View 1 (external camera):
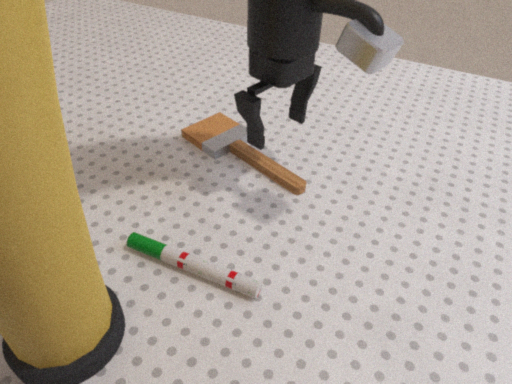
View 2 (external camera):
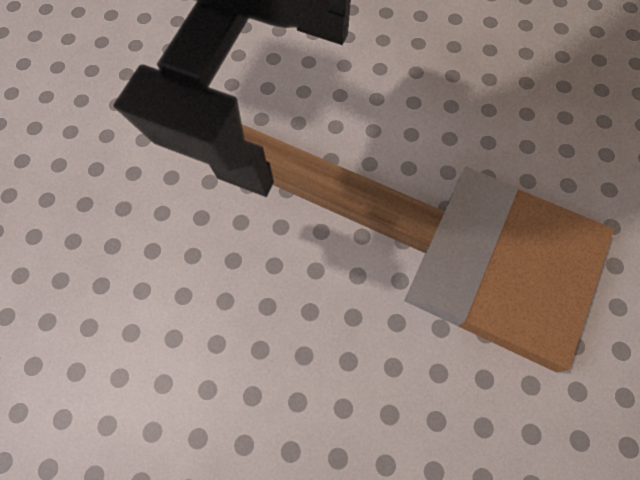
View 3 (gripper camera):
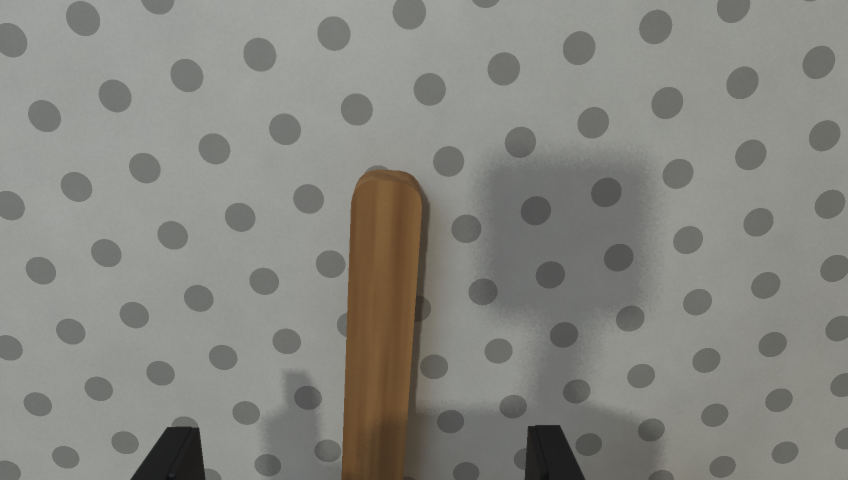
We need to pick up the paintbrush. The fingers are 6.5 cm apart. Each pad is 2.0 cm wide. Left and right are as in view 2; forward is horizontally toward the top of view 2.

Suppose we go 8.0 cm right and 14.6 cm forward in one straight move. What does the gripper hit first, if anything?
Nothing
